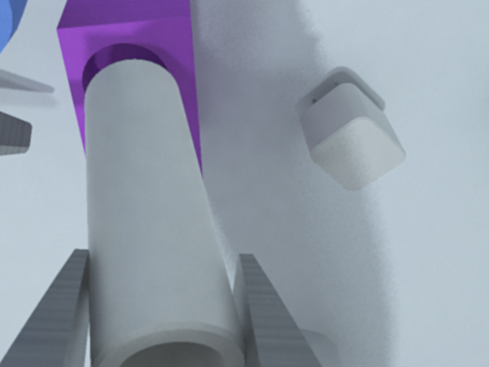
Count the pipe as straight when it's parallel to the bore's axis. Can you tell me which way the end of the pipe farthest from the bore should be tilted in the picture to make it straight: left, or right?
Left
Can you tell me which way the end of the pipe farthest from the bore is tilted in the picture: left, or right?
Right
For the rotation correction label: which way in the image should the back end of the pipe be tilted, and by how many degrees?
Left, 8°
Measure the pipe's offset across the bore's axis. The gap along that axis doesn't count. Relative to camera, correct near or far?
Far
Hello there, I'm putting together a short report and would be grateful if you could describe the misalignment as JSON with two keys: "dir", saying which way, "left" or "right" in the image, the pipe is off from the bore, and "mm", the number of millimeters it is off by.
{"dir": "right", "mm": 3}
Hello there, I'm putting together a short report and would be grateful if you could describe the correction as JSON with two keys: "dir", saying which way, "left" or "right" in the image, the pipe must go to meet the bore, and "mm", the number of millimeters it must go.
{"dir": "left", "mm": 3}
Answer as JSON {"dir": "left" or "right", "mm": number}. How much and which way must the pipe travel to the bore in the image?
{"dir": "left", "mm": 3}
